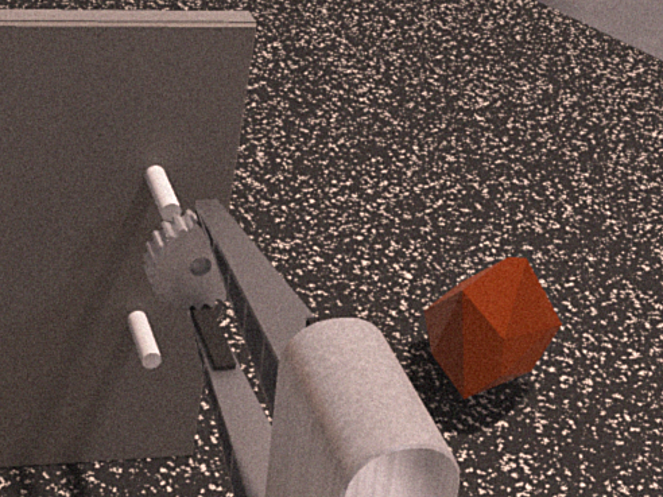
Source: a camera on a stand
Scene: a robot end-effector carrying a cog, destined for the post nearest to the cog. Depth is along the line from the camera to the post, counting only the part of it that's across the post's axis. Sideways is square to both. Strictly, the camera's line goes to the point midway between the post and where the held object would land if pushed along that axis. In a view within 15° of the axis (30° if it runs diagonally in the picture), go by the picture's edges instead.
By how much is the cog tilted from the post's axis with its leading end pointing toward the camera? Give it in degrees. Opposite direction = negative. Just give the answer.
+2

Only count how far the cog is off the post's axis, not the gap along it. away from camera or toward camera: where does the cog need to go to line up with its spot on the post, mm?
toward camera, 2 mm

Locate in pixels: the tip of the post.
[171, 212]

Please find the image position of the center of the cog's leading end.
[193, 252]

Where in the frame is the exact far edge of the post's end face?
[174, 219]

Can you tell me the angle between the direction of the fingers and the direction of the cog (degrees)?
2 degrees

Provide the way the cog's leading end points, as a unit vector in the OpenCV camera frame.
[-0.23, -0.46, 0.86]

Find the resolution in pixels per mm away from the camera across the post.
2.6
